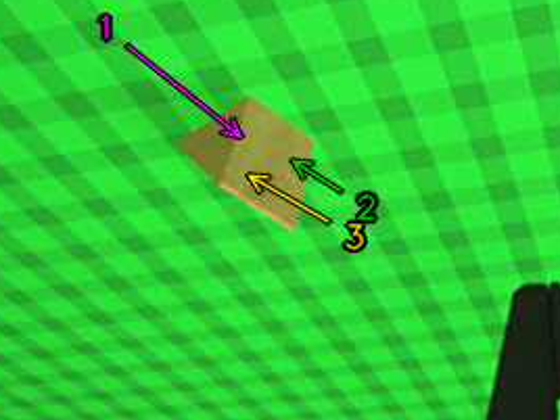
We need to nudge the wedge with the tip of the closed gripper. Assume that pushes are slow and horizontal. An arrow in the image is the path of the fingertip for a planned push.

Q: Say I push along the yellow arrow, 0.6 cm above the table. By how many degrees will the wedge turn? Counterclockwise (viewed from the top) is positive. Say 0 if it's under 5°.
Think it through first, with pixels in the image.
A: The push goes from (328, 221) to (249, 176).
In the image, it goes mostly left.
The center of mass is at (249, 163). Projected to the push's height, it's at (253, 147).
The push's line passes below the center of mass.
Pushing left, below the center of mass, turns it clockwise.
Answer: -26
